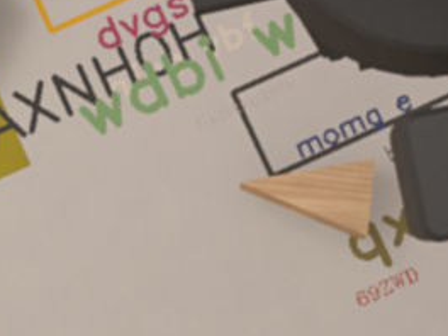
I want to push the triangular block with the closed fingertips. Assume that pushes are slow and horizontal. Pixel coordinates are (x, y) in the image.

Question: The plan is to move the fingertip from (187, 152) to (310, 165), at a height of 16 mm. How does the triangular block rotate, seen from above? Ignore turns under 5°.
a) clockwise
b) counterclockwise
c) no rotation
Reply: c
